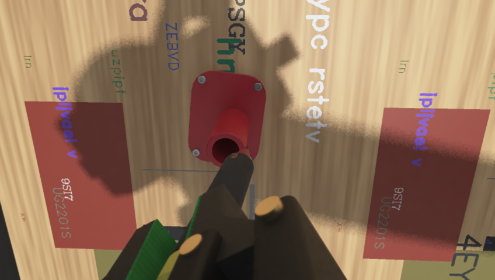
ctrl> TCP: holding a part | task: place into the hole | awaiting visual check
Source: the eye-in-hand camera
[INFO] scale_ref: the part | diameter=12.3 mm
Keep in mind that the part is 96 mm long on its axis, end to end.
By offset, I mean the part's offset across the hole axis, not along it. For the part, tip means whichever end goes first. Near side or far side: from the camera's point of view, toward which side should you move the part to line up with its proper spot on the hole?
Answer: Far side

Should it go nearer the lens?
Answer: No

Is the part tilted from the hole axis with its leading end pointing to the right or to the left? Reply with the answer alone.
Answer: Right

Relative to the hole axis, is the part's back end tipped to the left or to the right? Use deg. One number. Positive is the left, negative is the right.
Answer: +5.8
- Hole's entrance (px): (225, 151)
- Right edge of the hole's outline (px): (239, 154)
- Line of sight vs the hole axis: 22.4°
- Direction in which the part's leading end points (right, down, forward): [0.14, -0.30, 0.94]
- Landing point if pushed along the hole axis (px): (247, 146)
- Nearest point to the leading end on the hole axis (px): (225, 152)
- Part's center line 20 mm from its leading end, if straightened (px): (244, 165)
